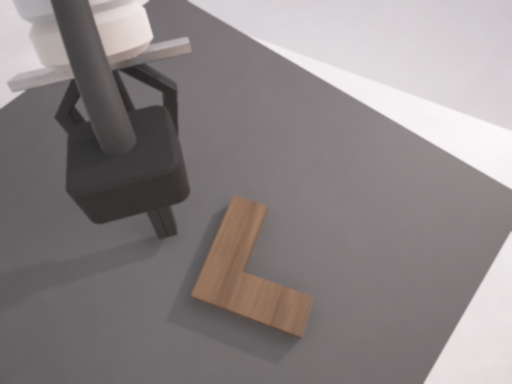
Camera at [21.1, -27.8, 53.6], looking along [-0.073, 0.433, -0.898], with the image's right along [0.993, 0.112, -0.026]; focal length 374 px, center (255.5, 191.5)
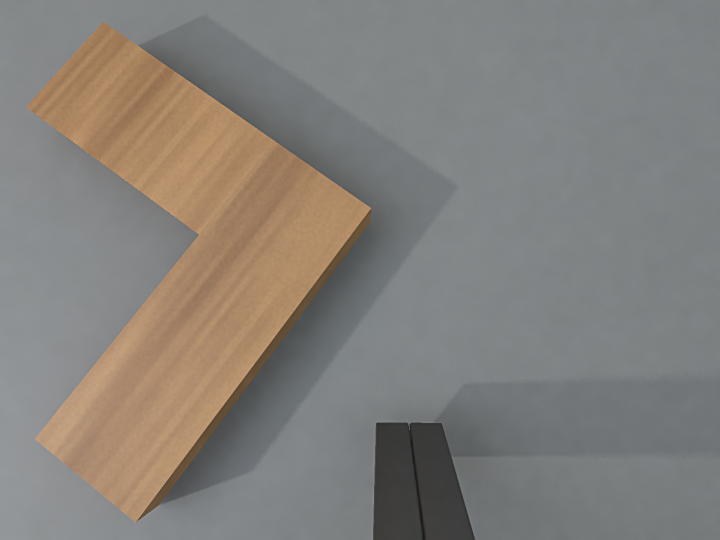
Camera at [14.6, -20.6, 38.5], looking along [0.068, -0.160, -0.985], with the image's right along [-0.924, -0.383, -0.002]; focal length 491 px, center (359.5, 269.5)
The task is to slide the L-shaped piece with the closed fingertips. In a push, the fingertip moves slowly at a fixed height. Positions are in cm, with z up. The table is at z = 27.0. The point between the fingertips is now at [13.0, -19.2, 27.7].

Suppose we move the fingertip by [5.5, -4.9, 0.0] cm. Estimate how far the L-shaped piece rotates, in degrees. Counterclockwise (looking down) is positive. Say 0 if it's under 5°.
34

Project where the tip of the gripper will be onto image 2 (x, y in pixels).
[264, 151]

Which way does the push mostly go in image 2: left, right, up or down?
up

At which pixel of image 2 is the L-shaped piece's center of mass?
[193, 245]

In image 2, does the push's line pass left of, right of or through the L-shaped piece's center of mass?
Right of it

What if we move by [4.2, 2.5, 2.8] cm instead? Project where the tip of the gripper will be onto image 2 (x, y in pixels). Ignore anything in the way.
[108, 528]

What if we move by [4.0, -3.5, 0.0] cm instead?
[302, 226]

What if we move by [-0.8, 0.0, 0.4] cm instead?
[445, 467]
